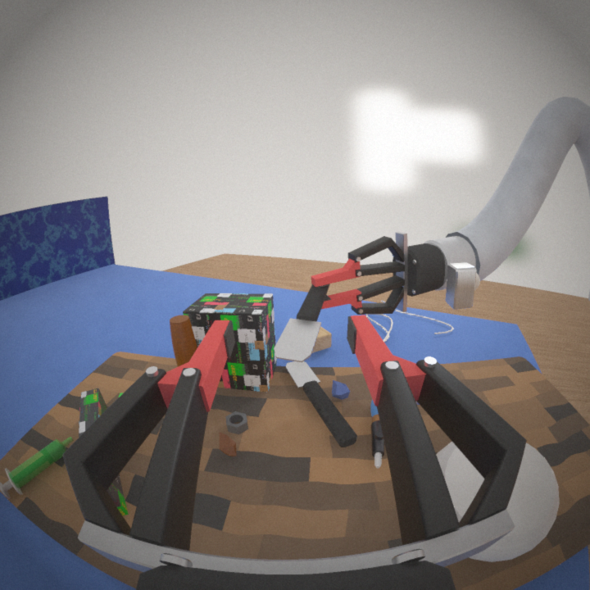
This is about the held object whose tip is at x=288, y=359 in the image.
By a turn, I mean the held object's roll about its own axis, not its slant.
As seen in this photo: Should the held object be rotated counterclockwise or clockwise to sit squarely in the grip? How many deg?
8° counterclockwise
